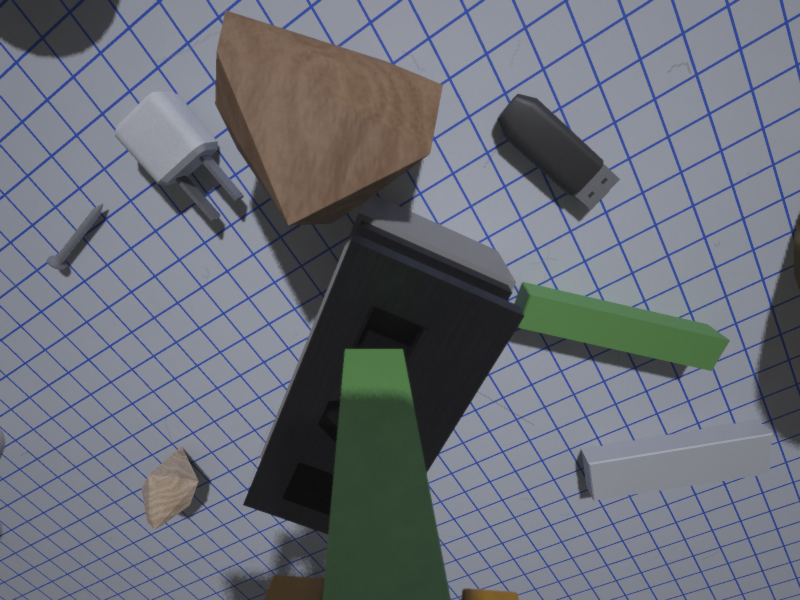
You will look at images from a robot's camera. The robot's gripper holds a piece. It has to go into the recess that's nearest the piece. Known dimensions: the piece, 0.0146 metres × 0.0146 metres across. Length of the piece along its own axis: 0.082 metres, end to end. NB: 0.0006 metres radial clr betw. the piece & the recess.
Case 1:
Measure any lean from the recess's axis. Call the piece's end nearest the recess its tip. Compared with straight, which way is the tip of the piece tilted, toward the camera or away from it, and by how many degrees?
Away from the camera, 4°
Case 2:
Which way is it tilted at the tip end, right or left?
left
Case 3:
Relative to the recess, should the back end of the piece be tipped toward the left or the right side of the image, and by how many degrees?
Toward the left side, 6 degrees
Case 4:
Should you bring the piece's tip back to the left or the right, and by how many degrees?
The right, 6°
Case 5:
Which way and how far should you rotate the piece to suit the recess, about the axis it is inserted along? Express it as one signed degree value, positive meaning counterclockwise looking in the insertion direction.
-22°
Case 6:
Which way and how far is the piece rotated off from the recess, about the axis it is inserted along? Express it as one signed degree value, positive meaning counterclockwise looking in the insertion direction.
+22°
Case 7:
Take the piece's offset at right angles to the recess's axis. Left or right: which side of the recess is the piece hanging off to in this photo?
left
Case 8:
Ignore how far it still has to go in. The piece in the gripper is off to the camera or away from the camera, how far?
Away from the camera, 1.3 mm.
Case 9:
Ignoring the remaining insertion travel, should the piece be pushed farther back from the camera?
No.
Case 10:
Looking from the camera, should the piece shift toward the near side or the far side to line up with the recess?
Near side
